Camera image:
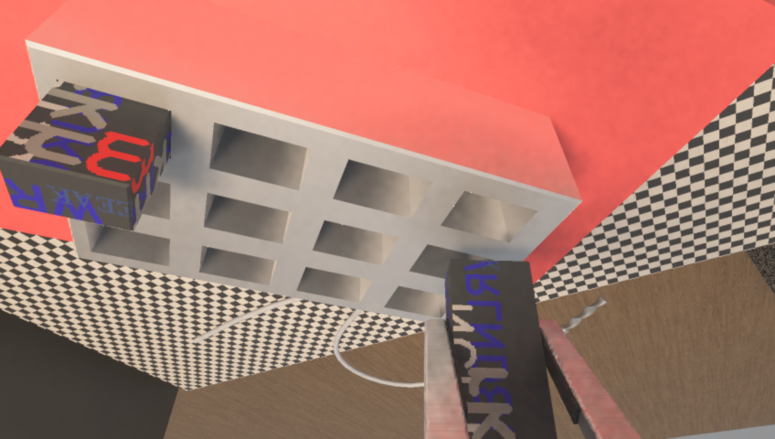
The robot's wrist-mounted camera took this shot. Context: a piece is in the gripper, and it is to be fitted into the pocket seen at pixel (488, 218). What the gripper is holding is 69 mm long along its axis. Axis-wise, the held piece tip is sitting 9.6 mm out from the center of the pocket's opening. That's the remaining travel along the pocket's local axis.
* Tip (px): (484, 270)
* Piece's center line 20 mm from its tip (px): (490, 327)
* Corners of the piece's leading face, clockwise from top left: (451, 259), (526, 261), (515, 281), (446, 279)
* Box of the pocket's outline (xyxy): [440, 190, 538, 242]
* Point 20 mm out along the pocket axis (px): (498, 268)
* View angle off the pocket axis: 50°
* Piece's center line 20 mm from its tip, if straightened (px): (494, 323)
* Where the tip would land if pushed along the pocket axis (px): (481, 248)
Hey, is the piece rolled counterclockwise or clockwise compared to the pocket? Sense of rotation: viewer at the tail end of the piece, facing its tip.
Counterclockwise
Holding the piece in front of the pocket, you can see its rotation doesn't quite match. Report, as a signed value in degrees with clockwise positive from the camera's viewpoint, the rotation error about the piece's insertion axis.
-20 degrees
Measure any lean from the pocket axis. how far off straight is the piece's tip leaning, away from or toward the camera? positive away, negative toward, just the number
-8°
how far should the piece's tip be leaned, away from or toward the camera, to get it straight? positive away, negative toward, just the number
+8°
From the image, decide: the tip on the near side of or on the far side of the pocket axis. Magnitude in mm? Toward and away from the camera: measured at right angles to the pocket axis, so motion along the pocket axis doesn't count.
15.5 mm to the far side
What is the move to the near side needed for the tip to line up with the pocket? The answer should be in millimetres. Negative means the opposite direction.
15.5
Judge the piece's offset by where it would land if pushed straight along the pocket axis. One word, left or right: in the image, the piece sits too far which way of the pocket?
left
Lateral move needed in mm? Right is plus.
4.2 mm
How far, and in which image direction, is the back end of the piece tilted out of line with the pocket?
4° to the left
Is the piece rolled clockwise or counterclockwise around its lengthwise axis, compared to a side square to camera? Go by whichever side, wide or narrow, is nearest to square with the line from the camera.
Clockwise
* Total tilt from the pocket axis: 9°
